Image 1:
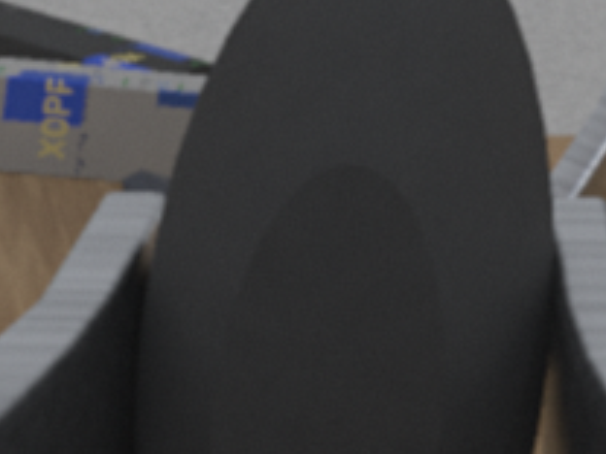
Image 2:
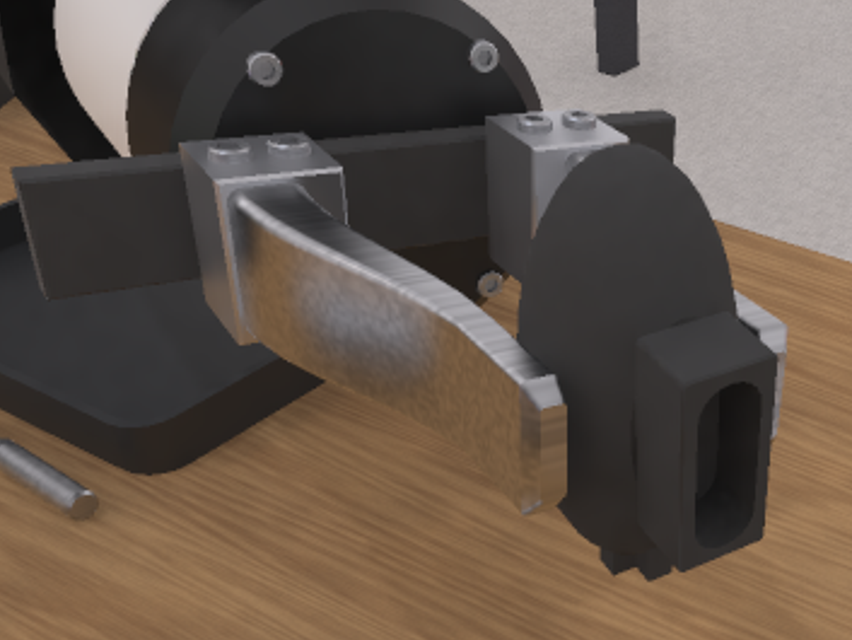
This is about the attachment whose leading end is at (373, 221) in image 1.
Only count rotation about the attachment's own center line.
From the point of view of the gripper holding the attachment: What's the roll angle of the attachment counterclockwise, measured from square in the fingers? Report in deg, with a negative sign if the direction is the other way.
-6
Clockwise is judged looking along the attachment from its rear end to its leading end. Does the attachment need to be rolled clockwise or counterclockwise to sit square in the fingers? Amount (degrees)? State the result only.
Counterclockwise, 6 deg
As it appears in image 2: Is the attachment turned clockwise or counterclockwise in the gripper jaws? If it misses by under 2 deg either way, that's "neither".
Counterclockwise
